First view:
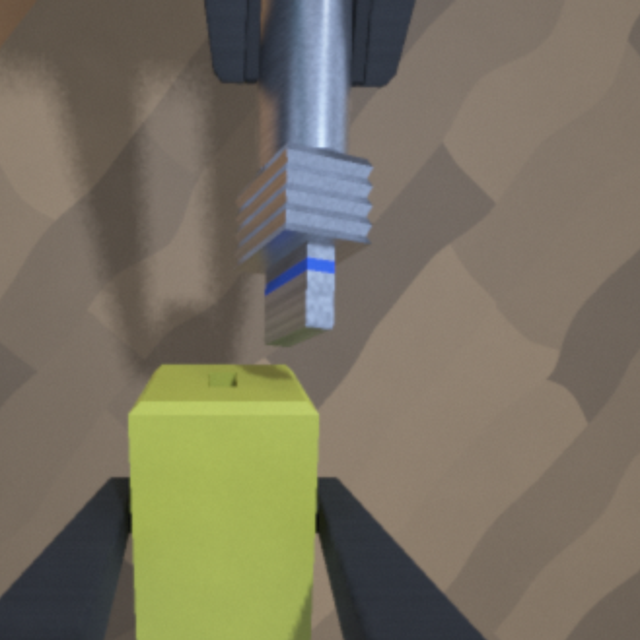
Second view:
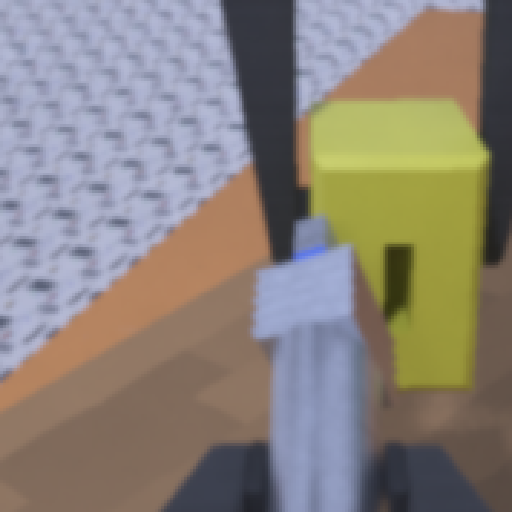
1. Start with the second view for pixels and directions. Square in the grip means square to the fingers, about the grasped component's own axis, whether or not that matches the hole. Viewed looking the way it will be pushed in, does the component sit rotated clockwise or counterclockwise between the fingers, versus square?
counterclockwise
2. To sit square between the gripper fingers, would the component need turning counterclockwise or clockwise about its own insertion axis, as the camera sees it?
Clockwise
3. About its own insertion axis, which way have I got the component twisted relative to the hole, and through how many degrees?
Counterclockwise, through 20.4 degrees.
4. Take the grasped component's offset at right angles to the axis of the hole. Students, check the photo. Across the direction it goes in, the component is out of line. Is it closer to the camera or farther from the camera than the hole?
Closer
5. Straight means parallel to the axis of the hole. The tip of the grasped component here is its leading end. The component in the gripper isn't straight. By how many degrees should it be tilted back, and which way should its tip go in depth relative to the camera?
18.3°, tip away from the camera
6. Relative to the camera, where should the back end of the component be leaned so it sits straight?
Toward the camera
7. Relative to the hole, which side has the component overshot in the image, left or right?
Left
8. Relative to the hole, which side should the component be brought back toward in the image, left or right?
Right
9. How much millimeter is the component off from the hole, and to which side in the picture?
11 mm to the left
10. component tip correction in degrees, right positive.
-4.4
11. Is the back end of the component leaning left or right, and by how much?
Left, 4.4°
